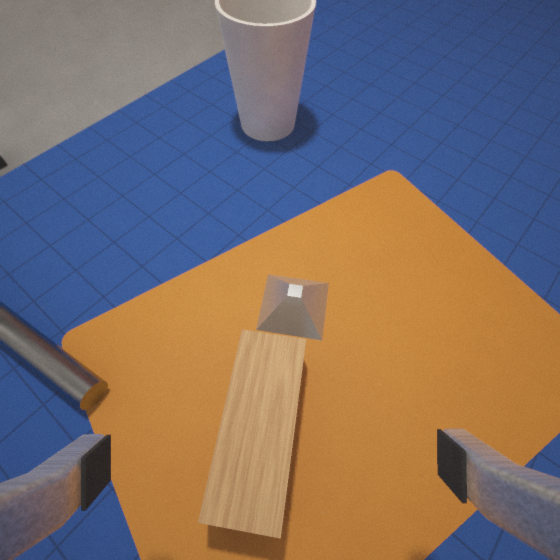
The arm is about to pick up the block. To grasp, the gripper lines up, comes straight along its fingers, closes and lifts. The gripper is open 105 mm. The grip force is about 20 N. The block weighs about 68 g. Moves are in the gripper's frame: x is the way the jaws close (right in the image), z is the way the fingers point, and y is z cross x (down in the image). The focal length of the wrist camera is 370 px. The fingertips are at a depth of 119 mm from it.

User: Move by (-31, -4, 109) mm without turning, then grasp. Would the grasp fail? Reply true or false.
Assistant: false

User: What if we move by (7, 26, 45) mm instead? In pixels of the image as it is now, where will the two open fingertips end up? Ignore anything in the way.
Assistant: (171, 469) and (408, 465)

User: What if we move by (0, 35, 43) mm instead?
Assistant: (155, 492) and (394, 487)
